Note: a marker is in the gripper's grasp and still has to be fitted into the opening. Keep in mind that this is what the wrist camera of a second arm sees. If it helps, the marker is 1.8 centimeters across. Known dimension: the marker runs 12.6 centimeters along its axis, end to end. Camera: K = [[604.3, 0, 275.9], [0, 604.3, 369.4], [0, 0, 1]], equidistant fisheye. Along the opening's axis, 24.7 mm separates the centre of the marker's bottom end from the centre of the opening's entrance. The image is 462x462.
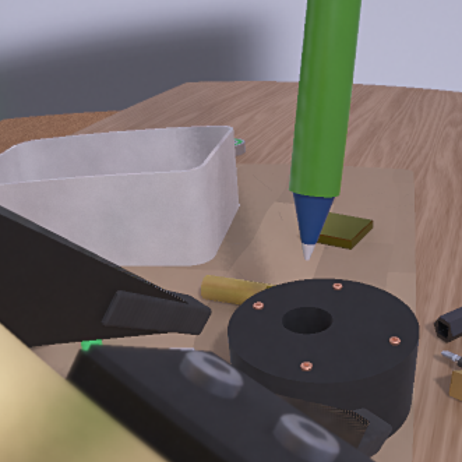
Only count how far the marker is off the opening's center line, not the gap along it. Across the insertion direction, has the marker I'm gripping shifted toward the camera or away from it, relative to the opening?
It has shifted away from the camera.
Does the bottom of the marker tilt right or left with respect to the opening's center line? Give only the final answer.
Left
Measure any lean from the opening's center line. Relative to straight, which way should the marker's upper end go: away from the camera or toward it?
Its upper end should go toward the camera.
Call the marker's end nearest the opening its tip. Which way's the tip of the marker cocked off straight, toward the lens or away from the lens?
Toward
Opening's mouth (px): [307, 319]
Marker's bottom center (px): [306, 259]
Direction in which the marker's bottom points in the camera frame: [-0.09, 0.88, 0.46]
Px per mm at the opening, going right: 2.6
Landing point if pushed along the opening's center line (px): [307, 317]
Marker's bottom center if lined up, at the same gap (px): [306, 261]
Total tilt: 12°
